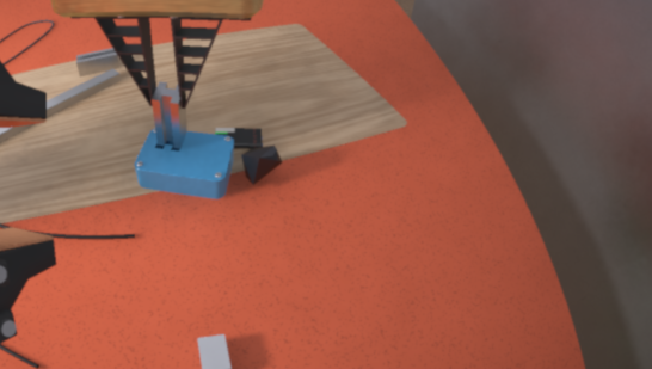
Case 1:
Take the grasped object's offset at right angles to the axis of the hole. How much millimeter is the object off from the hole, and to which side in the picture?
2 mm to the right
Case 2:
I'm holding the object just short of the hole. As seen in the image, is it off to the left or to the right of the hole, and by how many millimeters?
To the right, 2 mm
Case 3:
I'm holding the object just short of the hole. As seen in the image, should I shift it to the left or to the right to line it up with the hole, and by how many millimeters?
To the left, 2 mm
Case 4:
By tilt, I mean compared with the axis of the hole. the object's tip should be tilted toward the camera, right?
yes
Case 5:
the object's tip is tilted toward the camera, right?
no
